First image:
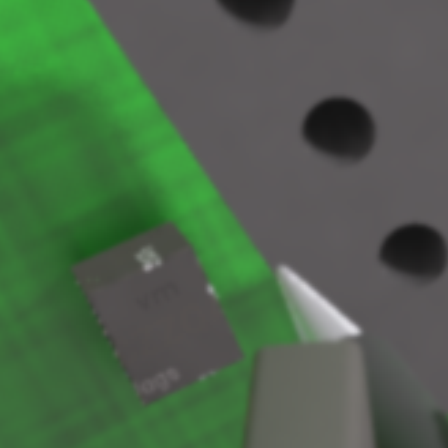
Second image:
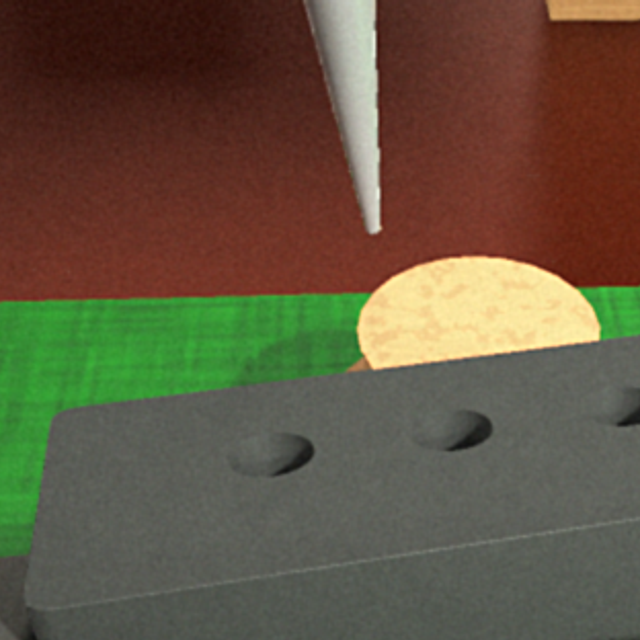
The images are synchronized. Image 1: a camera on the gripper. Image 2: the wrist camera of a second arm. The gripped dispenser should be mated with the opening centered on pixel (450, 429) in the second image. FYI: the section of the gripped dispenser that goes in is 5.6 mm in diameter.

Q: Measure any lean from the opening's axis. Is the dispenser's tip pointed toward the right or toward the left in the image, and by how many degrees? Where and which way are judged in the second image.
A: Toward the right, 2.0°

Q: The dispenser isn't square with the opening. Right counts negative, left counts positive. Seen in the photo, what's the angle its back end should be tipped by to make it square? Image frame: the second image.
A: -2.0°

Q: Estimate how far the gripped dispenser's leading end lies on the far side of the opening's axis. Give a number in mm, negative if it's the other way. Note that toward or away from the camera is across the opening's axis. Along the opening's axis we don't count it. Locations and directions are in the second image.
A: 9

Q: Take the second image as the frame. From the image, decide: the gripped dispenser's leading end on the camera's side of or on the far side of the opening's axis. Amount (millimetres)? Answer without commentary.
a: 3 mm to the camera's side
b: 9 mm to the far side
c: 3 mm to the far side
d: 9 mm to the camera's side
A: b

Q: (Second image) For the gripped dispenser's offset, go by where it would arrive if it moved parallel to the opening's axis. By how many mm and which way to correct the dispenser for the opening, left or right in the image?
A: 5 mm right

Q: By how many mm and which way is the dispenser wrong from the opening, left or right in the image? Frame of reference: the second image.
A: 5 mm left

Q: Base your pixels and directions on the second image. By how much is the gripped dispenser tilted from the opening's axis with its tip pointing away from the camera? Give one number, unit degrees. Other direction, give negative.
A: 10.4
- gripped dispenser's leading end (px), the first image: (281, 272)
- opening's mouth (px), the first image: (338, 133)
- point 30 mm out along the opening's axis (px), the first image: (377, 260)
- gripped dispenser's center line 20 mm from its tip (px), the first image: (346, 363)
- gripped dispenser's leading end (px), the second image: (373, 229)
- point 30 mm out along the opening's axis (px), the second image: (423, 29)
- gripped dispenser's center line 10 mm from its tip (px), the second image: (355, 108)
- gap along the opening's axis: 14 mm
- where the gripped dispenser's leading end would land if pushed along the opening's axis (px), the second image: (388, 382)
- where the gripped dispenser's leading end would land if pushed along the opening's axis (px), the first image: (271, 215)
